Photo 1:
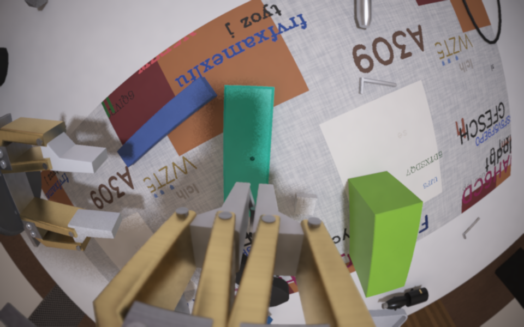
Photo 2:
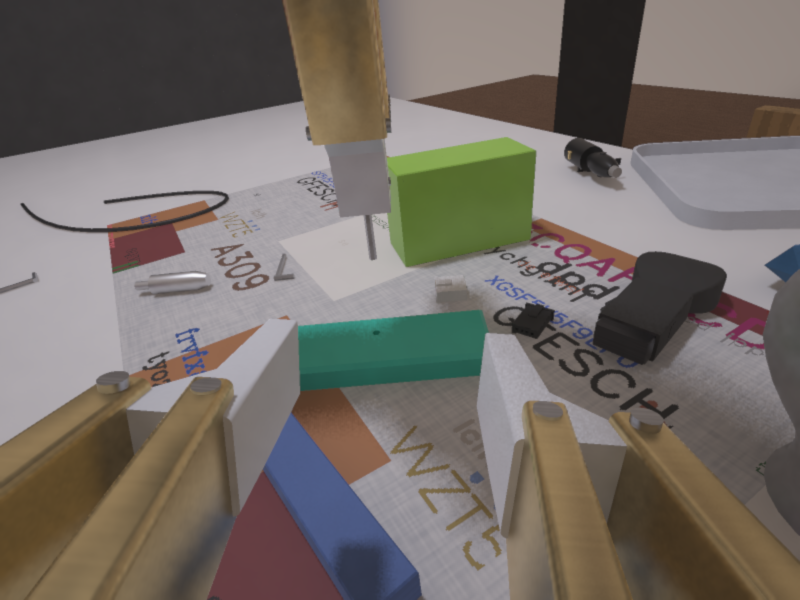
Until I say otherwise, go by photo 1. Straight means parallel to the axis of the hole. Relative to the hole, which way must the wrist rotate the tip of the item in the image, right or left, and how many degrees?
Right, 12.3 degrees

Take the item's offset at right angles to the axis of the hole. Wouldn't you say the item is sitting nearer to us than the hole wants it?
No

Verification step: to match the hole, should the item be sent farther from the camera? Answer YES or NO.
NO

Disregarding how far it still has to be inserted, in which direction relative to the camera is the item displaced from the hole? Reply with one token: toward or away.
away
